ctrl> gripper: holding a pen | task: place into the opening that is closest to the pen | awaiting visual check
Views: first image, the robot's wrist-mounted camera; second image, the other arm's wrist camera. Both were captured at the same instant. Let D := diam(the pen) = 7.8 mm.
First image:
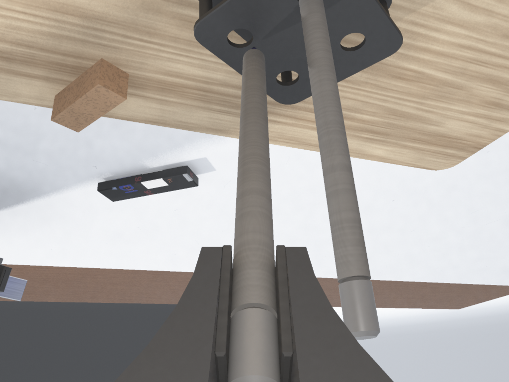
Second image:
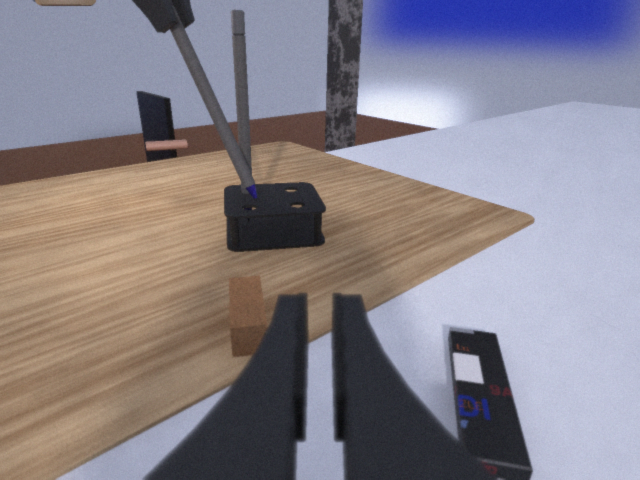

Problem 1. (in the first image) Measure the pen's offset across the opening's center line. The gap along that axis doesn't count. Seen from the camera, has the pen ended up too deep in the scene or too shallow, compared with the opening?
Too deep

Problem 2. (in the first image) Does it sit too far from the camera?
Yes.

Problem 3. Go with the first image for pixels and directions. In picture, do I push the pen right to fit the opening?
No

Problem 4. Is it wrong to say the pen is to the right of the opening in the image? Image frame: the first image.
No

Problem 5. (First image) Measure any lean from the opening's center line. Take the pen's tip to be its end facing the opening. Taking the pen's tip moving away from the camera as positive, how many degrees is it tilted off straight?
25.7°

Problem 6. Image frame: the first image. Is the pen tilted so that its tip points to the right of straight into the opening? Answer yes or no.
yes
